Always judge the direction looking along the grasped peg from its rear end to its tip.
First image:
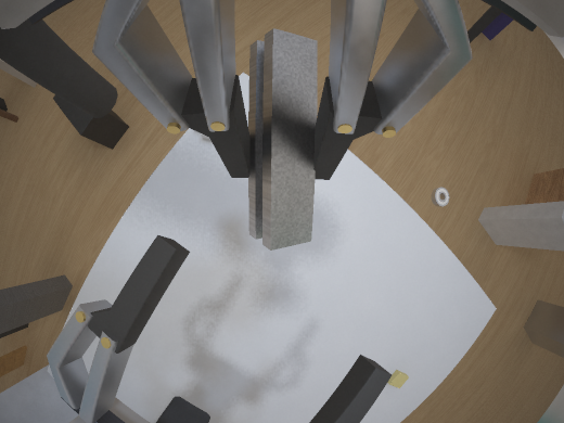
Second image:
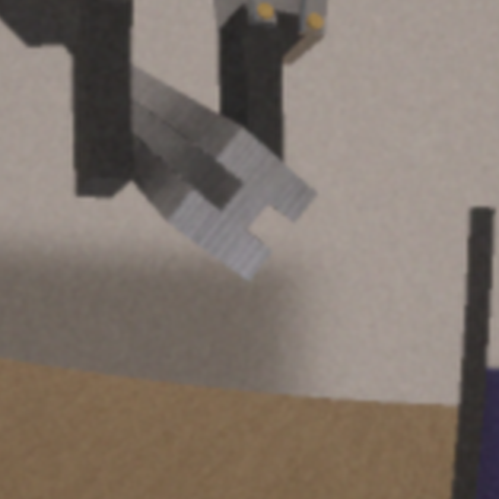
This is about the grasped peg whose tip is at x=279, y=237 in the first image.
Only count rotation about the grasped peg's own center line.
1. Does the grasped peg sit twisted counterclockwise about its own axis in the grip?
yes
